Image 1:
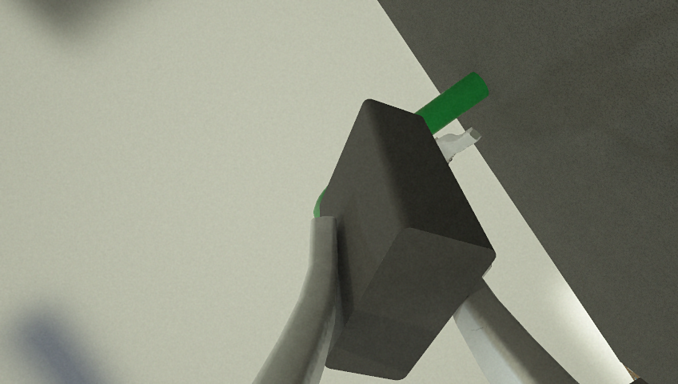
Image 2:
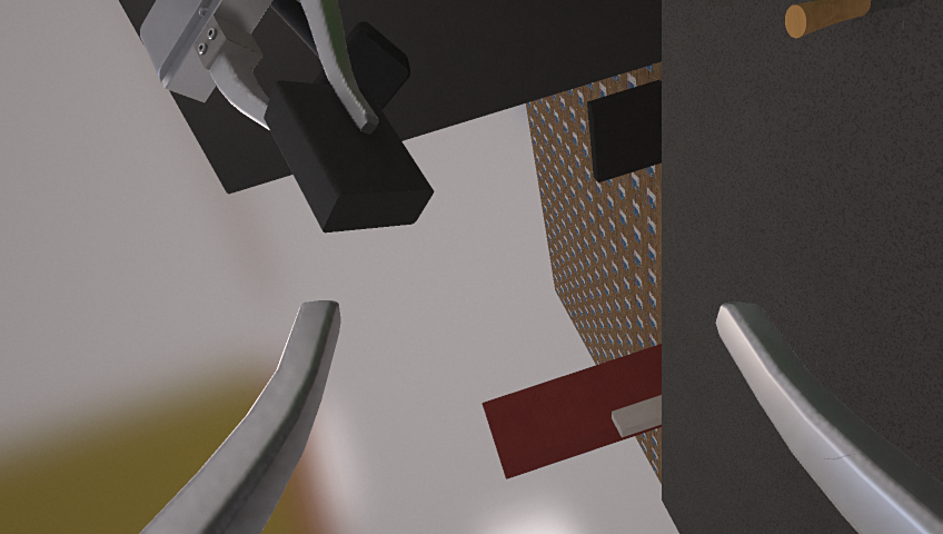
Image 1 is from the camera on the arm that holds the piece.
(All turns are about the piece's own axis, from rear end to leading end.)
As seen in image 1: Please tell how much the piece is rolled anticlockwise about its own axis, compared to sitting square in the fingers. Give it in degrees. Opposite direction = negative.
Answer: -19.3
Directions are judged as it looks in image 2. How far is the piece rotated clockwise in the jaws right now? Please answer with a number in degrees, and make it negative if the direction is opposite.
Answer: -19.3
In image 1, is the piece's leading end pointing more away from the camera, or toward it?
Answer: Away
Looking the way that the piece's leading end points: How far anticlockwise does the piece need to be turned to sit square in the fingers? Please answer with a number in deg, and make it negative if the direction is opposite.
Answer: 19.3
